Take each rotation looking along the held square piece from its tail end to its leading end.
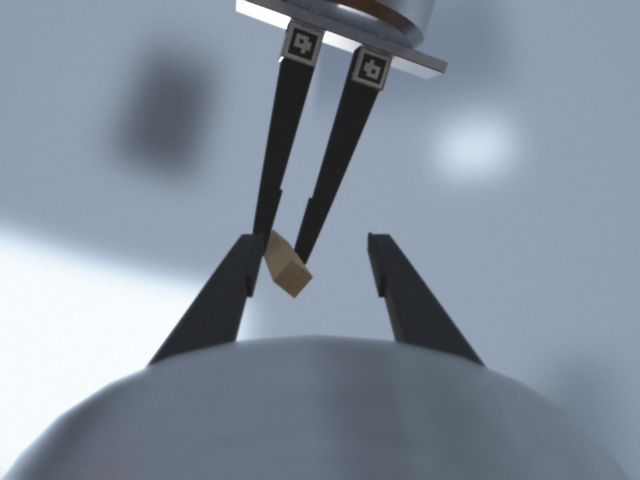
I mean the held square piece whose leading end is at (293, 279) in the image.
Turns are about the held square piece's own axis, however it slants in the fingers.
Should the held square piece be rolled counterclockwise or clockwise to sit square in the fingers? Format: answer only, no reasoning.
Clockwise
